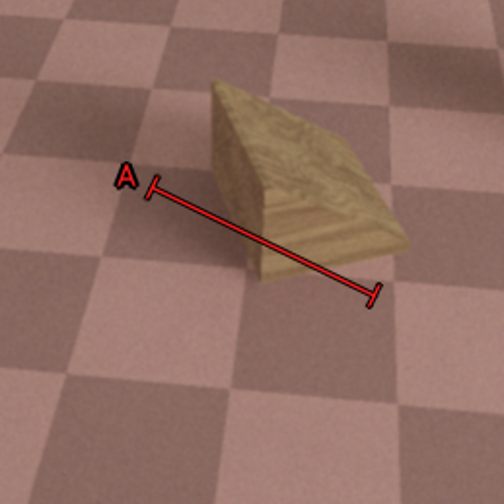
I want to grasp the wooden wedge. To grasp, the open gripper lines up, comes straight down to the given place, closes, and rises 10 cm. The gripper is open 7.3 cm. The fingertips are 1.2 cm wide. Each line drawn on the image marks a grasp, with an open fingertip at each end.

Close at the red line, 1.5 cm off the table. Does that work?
No
